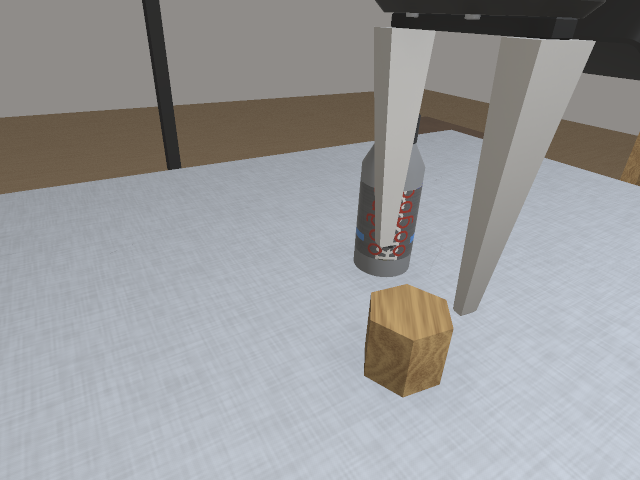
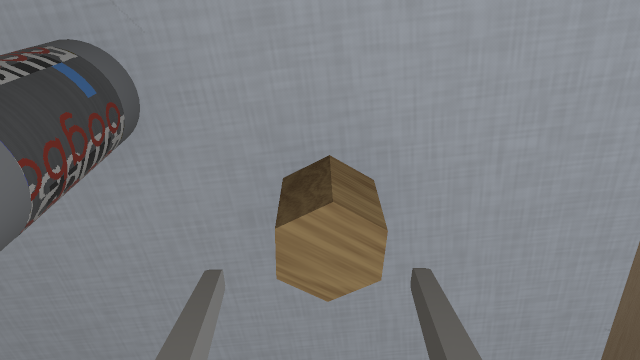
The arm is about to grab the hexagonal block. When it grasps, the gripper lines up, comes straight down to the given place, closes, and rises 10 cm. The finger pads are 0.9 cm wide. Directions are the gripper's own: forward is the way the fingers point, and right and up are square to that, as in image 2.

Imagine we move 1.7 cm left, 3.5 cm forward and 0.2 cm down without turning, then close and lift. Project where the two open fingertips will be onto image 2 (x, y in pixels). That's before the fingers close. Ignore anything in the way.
[201, 222] and [351, 222]

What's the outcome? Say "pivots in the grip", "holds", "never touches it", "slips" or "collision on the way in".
collision on the way in

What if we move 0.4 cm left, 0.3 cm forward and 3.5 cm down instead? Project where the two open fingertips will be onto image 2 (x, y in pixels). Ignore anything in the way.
[224, 341] and [388, 340]

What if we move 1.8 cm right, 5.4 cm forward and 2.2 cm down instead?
[291, 235] and [420, 234]
